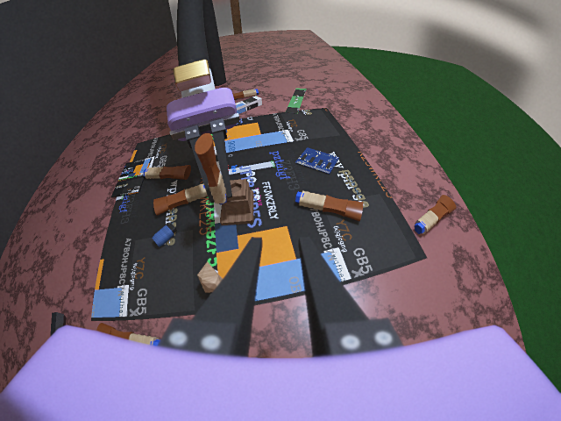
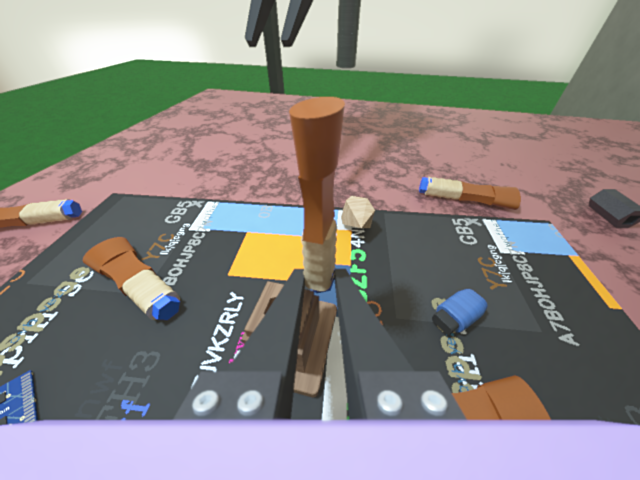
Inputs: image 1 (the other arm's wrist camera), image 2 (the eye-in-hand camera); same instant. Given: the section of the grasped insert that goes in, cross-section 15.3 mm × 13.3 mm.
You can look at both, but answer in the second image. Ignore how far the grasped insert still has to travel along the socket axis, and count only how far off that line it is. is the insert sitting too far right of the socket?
yes

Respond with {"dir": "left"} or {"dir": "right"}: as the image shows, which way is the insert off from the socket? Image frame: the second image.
{"dir": "right"}

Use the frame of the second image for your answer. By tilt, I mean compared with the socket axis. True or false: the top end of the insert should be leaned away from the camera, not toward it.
False

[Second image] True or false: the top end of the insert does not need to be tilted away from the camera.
True

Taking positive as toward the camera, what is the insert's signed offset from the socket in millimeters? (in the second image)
-12 mm
